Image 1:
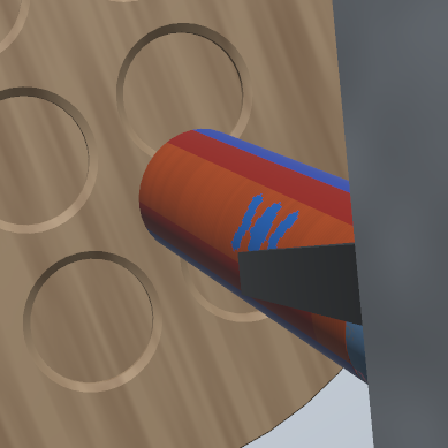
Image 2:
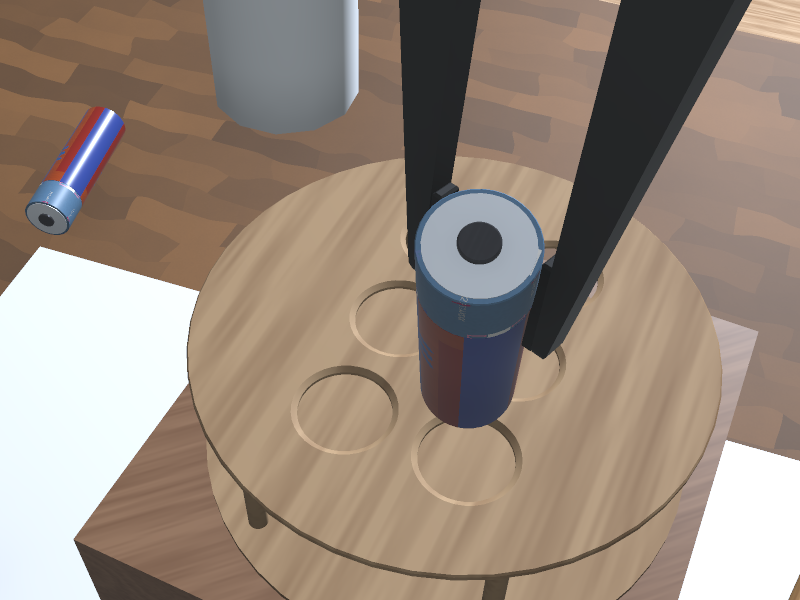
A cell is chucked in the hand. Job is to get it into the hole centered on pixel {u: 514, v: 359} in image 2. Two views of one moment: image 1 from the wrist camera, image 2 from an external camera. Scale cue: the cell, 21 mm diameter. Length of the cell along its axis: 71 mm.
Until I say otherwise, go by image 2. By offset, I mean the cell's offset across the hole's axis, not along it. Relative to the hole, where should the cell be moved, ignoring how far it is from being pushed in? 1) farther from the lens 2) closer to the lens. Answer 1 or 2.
1

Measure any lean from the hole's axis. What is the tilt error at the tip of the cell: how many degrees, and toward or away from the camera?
18° away from the camera

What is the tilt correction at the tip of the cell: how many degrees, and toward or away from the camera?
18° toward the camera

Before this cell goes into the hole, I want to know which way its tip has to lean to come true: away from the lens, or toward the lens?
Toward the lens

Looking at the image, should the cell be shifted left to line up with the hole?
No

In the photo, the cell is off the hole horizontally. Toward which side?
The left side
